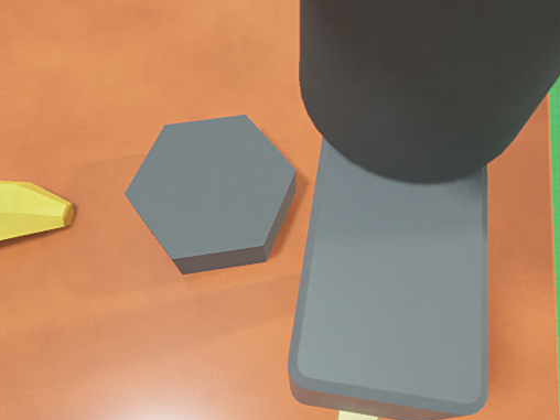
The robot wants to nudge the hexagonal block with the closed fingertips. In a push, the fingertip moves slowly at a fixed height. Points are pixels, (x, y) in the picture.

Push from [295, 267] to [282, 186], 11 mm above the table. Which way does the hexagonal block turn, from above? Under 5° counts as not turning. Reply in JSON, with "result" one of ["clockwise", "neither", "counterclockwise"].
{"result": "counterclockwise"}
